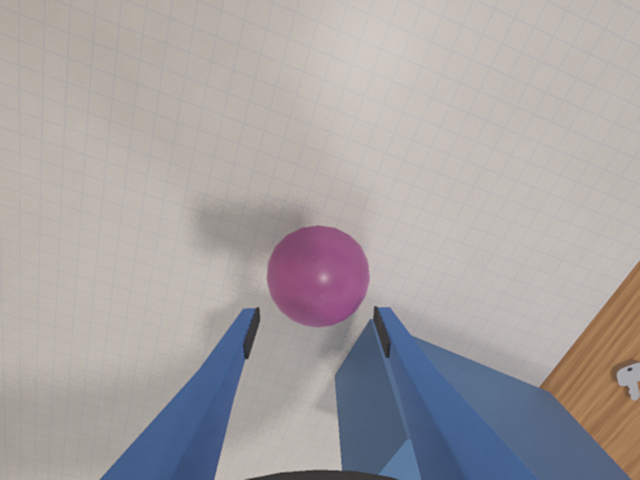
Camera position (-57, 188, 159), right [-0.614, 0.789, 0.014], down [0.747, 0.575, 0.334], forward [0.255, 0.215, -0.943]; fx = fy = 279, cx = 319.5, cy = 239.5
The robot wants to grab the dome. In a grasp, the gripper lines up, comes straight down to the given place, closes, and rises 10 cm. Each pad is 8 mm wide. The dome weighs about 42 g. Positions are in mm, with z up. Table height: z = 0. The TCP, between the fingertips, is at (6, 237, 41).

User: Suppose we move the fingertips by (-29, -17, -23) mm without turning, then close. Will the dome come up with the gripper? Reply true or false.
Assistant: false

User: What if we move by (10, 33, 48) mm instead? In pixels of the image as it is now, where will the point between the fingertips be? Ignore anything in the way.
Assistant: (370, 453)

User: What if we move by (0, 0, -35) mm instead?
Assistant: (316, 279)
